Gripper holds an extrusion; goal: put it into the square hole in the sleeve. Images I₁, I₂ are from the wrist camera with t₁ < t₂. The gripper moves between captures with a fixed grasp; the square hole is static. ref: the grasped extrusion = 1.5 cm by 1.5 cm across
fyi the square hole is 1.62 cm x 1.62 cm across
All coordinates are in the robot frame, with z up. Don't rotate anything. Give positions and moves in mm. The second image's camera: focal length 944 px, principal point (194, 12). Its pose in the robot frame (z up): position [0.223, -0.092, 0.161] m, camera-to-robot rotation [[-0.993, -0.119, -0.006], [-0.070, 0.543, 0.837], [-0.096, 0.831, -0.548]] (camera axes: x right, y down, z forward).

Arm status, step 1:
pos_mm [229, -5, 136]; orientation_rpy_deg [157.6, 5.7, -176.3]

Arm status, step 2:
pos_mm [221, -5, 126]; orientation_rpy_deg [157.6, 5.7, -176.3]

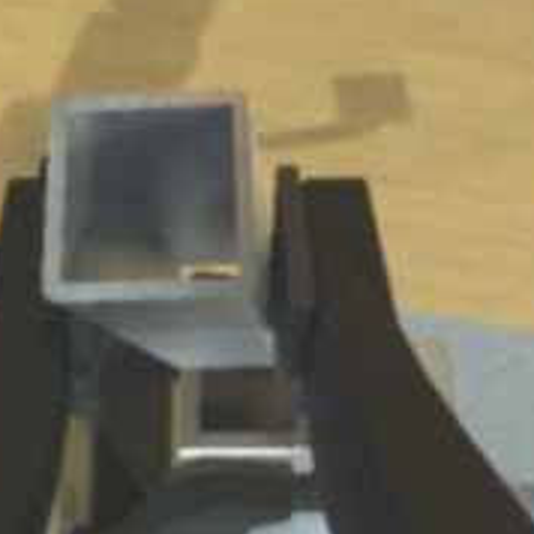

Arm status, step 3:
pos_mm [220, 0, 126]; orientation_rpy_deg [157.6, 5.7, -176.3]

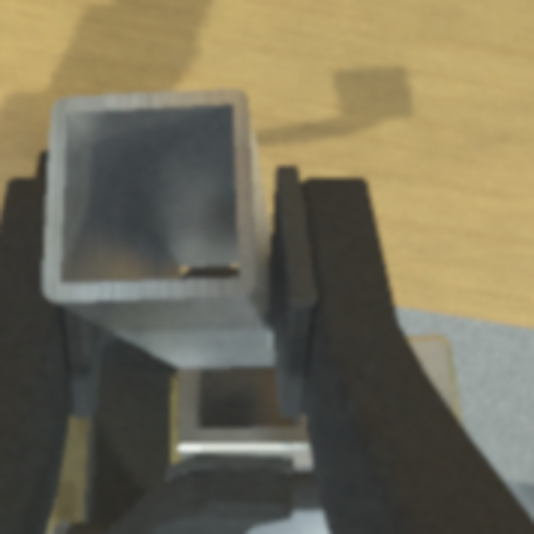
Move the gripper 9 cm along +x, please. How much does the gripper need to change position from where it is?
[90, 0, 0]
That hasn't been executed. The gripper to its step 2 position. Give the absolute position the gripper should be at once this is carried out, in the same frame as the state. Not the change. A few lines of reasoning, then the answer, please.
Now at [220, 0, 126]
Move by [1, -5, 0]
x: 220 + 1 = 221
y: 0 - 5 = -5
z: 126 + 0 = 126
Answer: [221, -5, 126]
